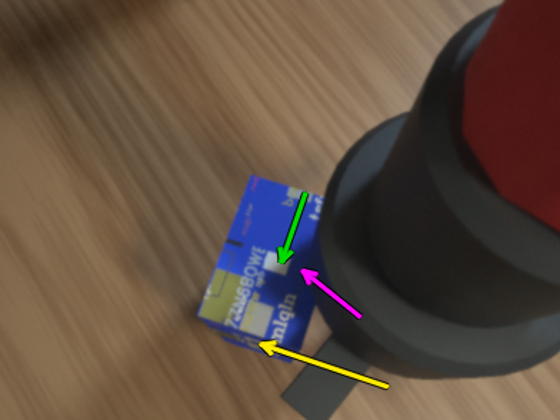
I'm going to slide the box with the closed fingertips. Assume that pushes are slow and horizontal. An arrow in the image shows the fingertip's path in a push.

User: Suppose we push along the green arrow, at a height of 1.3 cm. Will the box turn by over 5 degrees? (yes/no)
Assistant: no
